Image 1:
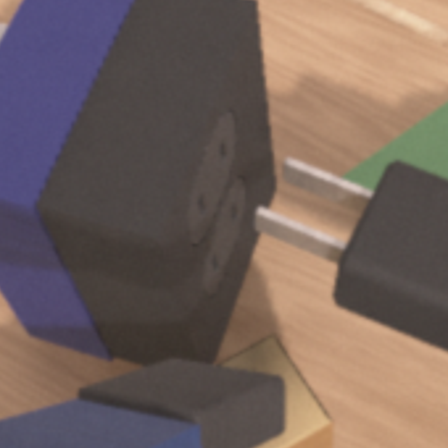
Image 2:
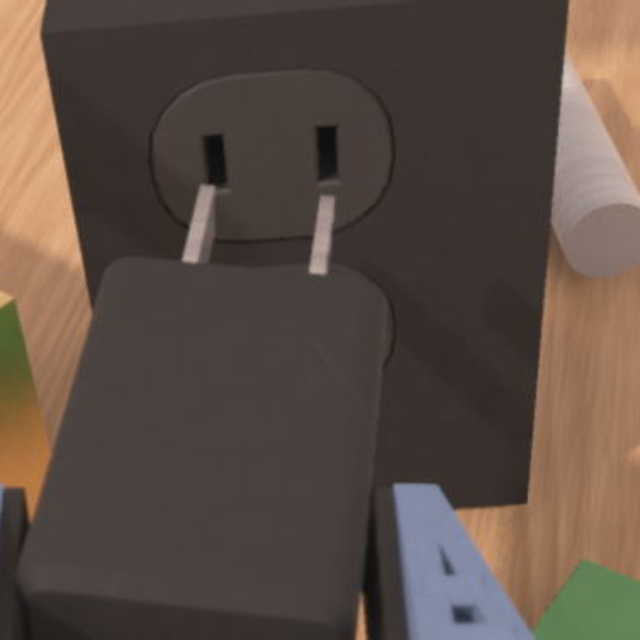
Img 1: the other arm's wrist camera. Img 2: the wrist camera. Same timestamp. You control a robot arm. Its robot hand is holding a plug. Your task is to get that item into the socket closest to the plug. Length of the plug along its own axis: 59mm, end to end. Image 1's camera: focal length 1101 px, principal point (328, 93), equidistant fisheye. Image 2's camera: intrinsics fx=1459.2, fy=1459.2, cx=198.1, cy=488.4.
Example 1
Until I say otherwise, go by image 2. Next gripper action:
Swing the plug's back end 8° right and 3° towards the camera, pivoting on its tip. Twist it 6° counterclockwise, as seen from its back end. Shift the plug 0.8 mm right and 1.0 mm away from the camera. Then push it straight in.
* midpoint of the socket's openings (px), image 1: (213, 177)
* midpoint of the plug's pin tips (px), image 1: (270, 192)
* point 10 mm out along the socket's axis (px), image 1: (262, 189)
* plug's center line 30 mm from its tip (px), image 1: (414, 252)
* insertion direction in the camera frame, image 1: [-0.96, -0.22, 0.17]
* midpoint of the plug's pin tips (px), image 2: (267, 212)
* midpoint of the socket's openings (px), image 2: (271, 160)
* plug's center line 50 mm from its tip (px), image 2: (198, 578)
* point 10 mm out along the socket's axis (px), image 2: (274, 210)
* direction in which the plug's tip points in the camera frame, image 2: [0.15, -0.74, 0.66]
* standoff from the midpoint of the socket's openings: 12.0 mm
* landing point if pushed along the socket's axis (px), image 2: (264, 152)
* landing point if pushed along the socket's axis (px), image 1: (211, 178)
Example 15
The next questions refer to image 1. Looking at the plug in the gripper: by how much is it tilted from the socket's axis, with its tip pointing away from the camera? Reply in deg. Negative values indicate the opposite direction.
1
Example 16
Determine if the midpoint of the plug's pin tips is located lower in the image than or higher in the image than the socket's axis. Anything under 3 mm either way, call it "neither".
neither
